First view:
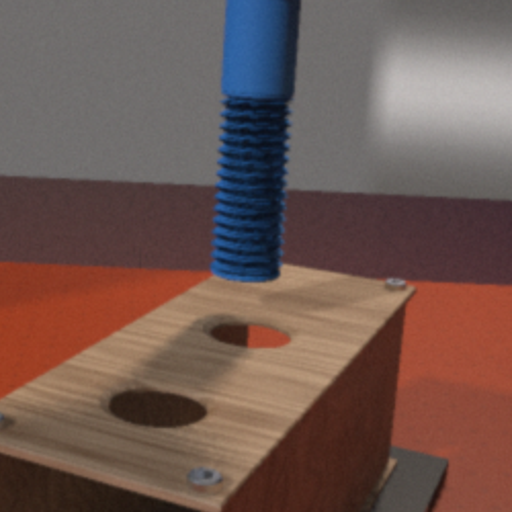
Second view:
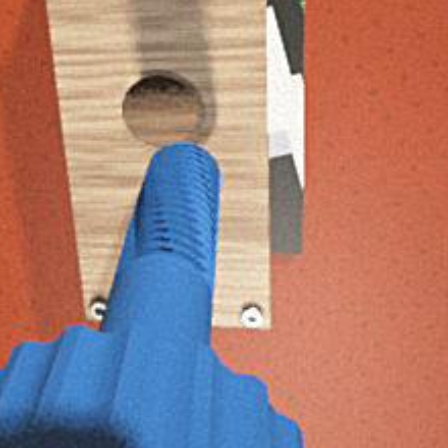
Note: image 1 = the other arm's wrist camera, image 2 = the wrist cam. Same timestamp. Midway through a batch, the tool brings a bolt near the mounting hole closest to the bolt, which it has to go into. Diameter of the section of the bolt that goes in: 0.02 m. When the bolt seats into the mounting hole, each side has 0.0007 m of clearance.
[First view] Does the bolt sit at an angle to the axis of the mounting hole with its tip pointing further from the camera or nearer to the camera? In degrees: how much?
1.0° nearer
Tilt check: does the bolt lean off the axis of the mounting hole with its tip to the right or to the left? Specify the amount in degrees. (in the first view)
0.5° right
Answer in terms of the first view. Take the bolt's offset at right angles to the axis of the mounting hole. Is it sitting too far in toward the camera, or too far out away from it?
Too far out away from it
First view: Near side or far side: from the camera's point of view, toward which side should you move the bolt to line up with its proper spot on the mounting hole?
Near side
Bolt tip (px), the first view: (245, 273)
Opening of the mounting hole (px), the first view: (250, 331)
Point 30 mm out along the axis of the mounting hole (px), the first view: (259, 220)
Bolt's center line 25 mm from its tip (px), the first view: (251, 184)
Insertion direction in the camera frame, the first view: [-0.05, 0.98, 0.21]
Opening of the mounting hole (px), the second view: (159, 113)
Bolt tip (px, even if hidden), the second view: (183, 174)
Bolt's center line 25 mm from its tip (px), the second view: (174, 227)
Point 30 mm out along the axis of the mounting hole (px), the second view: (141, 161)
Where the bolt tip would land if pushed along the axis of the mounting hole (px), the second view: (187, 155)
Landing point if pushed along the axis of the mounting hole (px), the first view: (242, 313)
